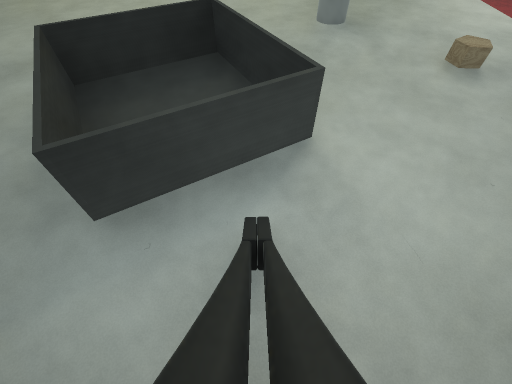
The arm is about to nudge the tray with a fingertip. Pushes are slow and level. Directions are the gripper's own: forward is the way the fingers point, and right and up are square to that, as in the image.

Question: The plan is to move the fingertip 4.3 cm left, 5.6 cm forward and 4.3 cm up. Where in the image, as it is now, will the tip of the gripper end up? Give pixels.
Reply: [198, 147]

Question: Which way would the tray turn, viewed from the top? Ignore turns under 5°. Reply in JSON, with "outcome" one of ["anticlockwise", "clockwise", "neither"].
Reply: {"outcome": "neither"}
